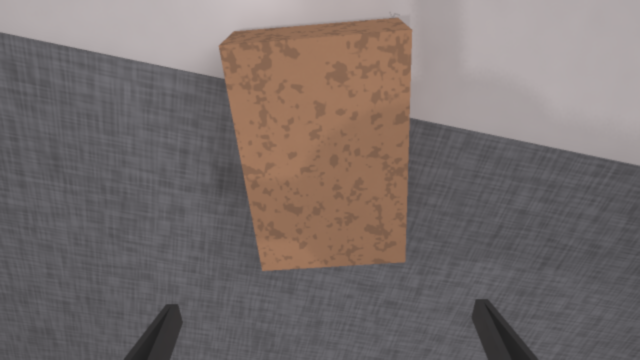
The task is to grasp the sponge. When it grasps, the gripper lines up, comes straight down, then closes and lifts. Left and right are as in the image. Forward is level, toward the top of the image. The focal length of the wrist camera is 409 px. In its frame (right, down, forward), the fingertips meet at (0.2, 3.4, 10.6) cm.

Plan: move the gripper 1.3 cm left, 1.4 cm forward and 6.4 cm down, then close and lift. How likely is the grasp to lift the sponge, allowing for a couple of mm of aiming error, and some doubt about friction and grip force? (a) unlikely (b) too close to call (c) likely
a
